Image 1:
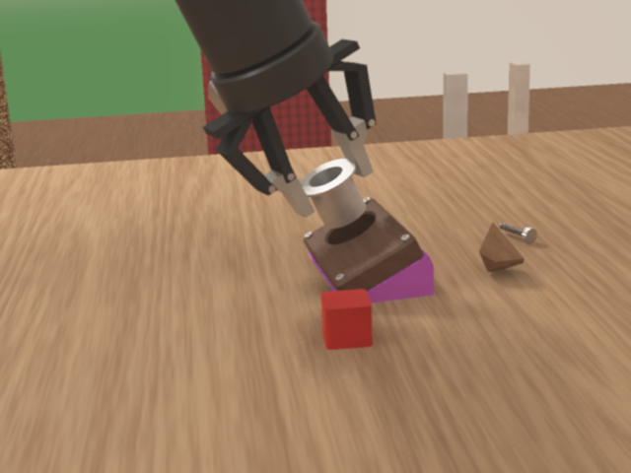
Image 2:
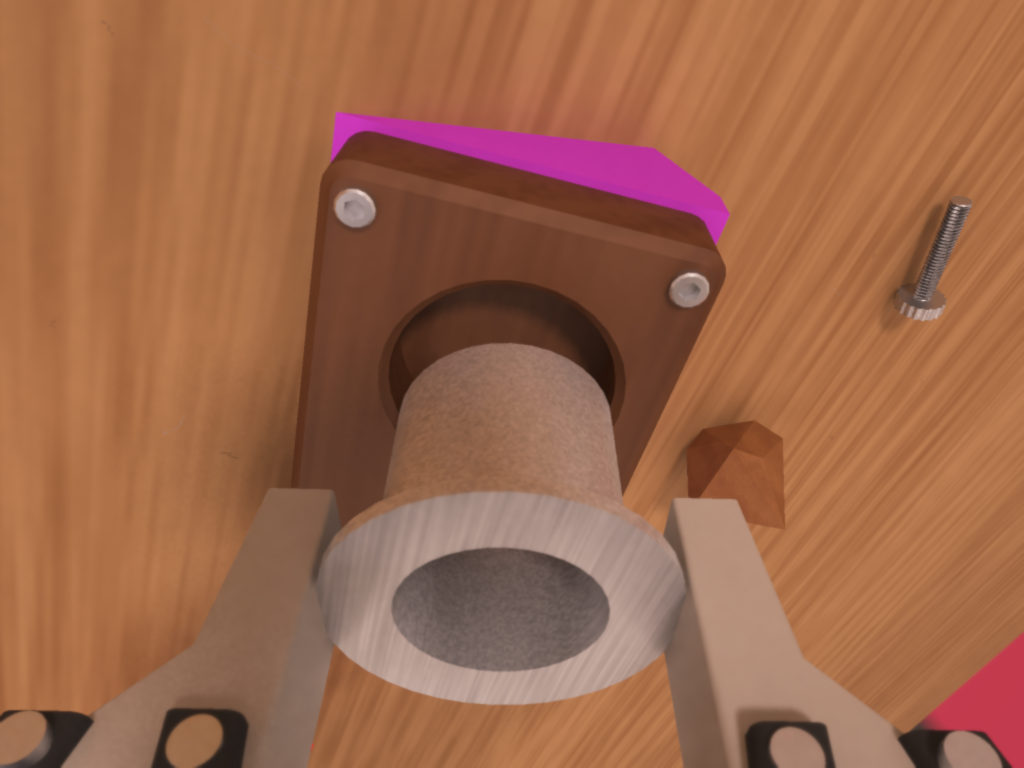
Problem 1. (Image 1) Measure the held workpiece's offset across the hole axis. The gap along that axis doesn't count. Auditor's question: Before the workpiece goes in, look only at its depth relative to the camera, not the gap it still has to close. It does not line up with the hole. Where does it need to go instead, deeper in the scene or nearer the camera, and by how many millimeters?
Nearer the camera, 0.7 mm
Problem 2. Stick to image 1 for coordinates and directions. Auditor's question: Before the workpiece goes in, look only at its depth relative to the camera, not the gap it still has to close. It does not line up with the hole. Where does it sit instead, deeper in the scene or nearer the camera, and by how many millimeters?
Deeper in the scene, 0.7 mm
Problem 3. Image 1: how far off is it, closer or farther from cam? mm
farther, 0.7 mm
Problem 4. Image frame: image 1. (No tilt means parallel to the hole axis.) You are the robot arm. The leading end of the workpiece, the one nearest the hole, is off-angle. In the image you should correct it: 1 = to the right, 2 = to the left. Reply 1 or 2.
1
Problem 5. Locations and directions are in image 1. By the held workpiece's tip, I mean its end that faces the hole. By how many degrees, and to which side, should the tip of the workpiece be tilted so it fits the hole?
2° to the right
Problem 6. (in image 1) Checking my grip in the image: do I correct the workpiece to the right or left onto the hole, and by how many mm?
Left, 0.8 mm
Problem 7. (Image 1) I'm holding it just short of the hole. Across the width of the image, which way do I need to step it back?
To the left.
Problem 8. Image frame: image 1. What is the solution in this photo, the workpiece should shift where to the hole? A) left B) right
A
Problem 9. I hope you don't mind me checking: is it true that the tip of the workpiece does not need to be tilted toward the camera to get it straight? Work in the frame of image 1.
No
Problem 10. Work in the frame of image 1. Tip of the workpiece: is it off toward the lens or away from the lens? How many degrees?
Away from the lens, 4°
